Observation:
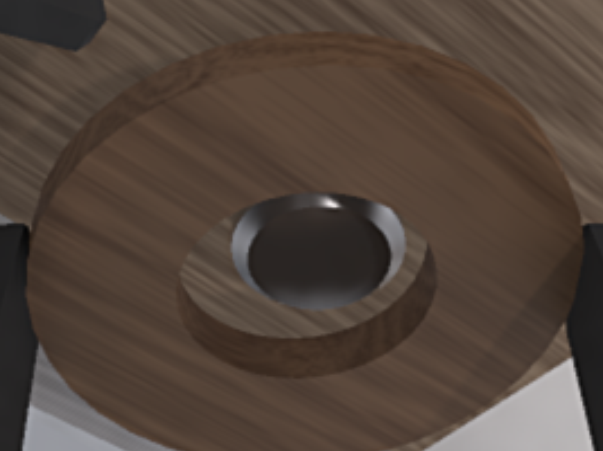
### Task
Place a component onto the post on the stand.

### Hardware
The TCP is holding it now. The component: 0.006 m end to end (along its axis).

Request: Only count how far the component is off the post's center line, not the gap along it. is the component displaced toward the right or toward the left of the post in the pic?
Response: toward the left

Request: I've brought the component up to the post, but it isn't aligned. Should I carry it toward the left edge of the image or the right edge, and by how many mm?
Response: The right edge, 2 mm

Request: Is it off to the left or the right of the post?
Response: left

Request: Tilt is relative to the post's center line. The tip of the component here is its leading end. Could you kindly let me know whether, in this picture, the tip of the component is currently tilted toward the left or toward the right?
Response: The tip is tilted toward the left.

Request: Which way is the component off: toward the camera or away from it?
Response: Toward the camera, 11 mm.
